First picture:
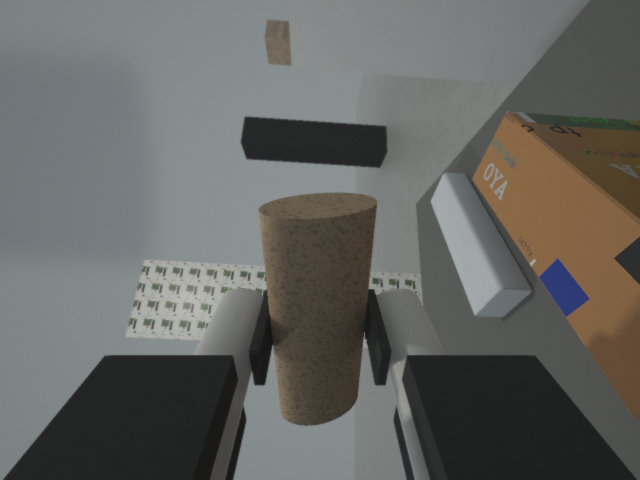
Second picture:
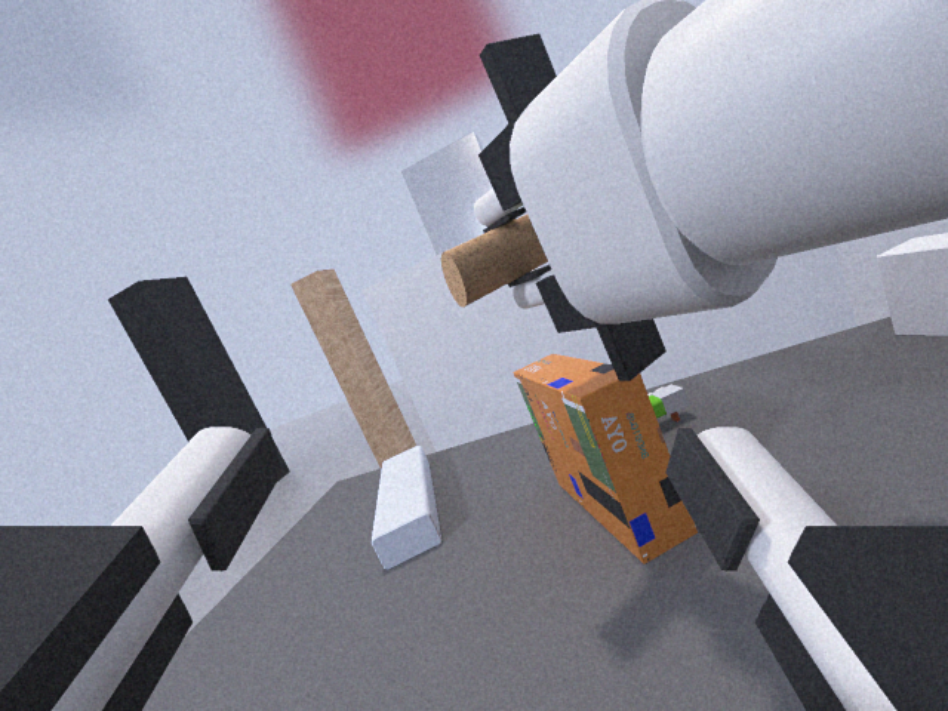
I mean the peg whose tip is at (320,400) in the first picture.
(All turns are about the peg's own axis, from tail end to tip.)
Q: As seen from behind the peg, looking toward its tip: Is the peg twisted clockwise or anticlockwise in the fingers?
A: Anticlockwise
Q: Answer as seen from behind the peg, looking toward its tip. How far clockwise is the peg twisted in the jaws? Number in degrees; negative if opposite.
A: -16.6
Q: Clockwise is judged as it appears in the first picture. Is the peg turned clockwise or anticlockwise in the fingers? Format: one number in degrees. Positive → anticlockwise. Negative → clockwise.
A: 16.6
